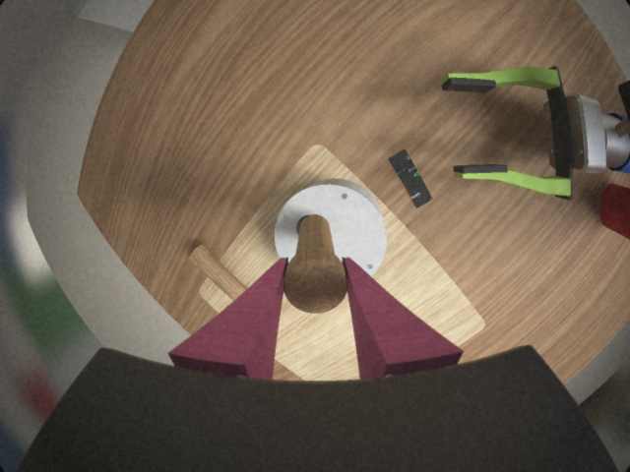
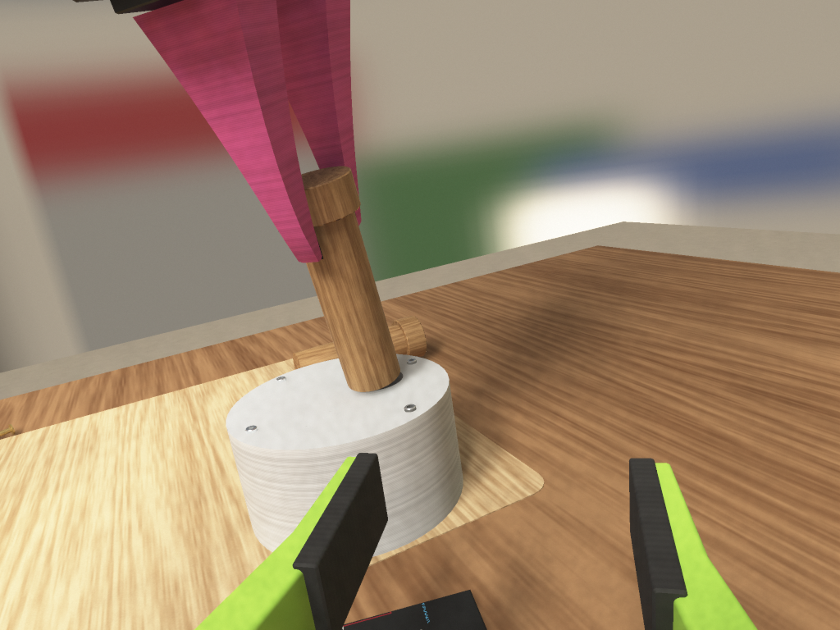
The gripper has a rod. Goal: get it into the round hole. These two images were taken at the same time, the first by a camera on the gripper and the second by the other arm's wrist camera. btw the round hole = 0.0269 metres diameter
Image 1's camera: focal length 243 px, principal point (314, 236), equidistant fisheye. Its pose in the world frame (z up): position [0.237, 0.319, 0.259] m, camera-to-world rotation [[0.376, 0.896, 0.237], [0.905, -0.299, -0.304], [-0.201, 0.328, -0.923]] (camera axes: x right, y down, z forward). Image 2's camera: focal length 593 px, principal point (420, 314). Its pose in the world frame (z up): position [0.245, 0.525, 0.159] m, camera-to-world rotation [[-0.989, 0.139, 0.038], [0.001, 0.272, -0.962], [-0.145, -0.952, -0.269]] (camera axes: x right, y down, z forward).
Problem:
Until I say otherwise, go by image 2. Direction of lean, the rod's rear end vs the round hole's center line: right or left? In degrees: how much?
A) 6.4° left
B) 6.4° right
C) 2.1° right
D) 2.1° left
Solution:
A
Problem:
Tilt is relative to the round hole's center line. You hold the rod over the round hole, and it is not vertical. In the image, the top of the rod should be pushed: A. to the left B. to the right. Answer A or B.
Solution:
B
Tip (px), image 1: (315, 228)
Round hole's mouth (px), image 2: (376, 379)
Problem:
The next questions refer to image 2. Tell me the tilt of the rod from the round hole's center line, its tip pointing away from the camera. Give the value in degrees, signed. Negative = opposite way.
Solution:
+9.8
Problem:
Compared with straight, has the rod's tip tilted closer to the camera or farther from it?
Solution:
Farther from the camera.
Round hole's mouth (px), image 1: (310, 229)
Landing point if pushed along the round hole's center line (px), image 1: (316, 227)
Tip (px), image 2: (373, 375)
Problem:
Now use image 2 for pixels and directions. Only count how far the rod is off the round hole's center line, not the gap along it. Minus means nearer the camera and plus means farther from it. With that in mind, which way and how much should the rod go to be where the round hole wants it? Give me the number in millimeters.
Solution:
+5.7 mm
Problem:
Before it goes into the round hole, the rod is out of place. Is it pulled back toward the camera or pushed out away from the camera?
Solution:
Pulled back
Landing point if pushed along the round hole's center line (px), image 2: (375, 384)
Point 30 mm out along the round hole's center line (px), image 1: (302, 240)
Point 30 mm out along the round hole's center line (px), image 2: (366, 322)
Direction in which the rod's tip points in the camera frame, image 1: [0.00, -0.34, 0.94]
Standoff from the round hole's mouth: 4.5 mm
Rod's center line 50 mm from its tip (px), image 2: (344, 283)
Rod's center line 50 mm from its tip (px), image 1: (315, 251)
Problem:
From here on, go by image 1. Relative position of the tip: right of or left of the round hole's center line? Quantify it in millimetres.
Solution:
Right, 5.3 mm
